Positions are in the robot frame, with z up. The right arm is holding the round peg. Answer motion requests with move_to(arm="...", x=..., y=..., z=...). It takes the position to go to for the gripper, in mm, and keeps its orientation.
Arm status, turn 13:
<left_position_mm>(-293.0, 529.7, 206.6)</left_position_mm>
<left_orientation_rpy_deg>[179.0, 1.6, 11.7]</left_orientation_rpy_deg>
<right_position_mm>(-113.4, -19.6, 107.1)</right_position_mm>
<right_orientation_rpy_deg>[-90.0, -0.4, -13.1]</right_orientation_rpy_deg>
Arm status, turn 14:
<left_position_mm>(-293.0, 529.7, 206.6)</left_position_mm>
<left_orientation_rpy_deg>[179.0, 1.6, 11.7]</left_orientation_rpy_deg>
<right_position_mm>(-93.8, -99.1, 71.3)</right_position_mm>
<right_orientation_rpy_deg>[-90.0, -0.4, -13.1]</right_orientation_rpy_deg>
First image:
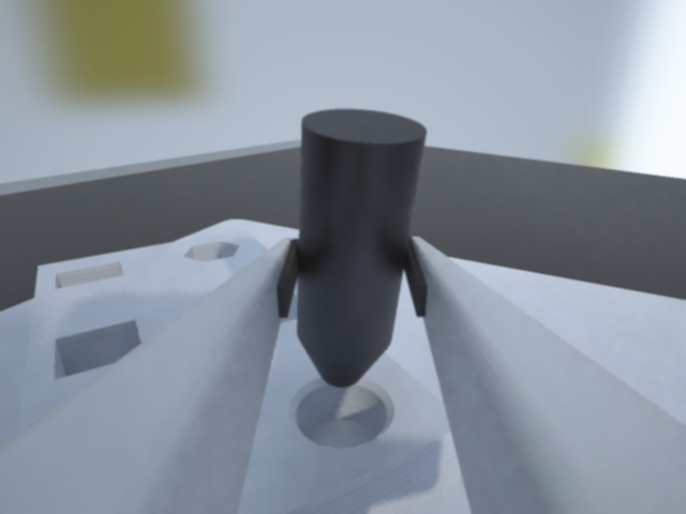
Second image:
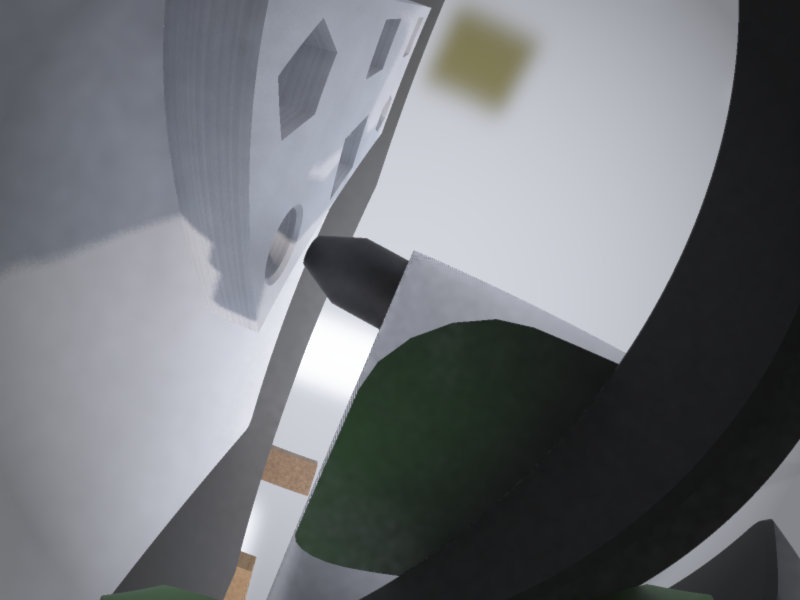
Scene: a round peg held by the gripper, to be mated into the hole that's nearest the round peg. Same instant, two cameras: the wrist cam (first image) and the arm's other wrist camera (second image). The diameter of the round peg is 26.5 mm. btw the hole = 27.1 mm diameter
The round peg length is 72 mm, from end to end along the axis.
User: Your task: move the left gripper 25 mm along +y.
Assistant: move_to(arm="left", x=-293.0, y=554.7, z=206.6)

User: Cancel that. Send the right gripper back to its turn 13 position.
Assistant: move_to(arm="right", x=-113.4, y=-19.6, z=107.1)
